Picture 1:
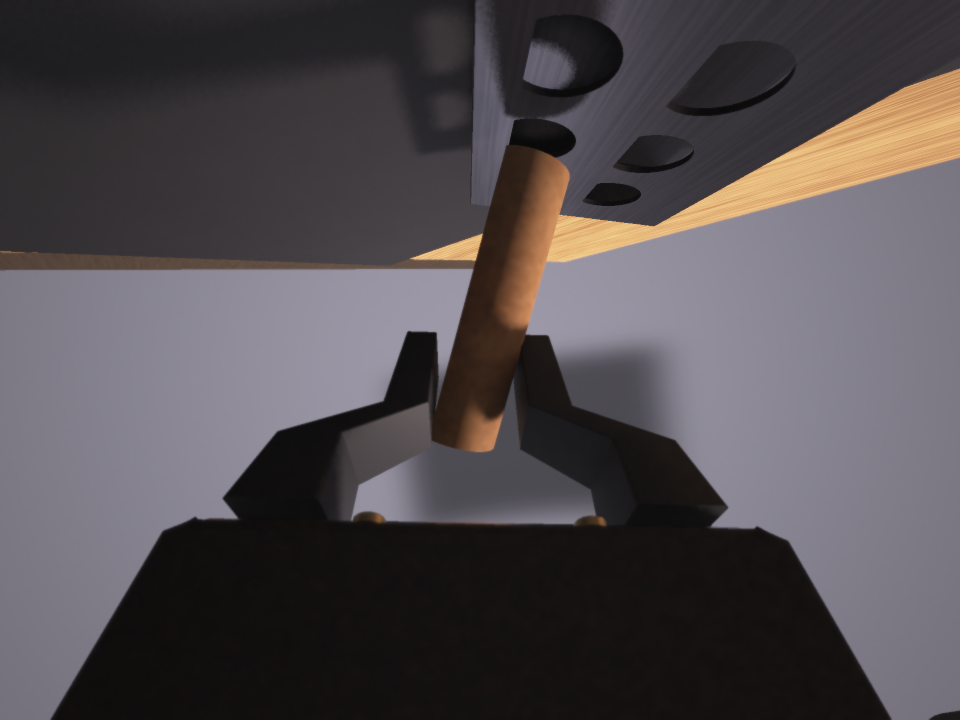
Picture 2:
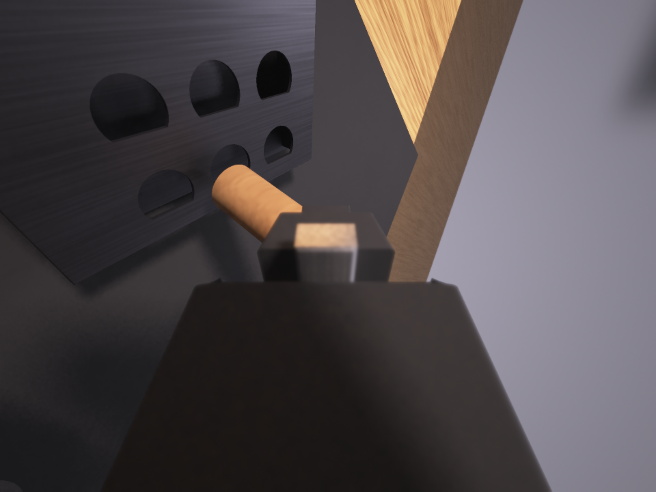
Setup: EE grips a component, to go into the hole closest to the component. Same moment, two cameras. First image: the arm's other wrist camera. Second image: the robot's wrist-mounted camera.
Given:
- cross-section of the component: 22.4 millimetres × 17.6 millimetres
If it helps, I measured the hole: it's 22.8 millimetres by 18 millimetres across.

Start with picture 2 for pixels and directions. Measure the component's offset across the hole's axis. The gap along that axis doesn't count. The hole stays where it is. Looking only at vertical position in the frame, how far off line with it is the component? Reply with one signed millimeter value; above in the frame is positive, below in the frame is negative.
-7 mm
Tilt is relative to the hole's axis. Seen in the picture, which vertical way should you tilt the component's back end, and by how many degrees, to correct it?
Up, 6.2°
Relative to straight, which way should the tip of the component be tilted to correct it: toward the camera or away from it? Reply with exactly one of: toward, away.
away
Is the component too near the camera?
Yes
